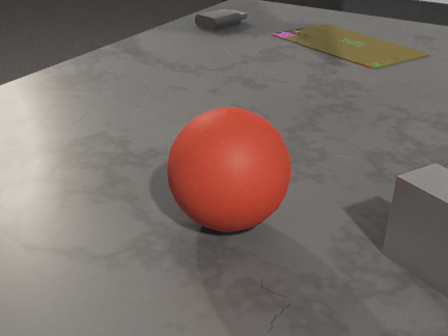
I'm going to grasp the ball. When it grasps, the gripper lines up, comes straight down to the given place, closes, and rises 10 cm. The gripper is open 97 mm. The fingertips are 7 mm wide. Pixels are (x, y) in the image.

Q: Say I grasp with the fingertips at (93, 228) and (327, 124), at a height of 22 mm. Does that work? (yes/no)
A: yes
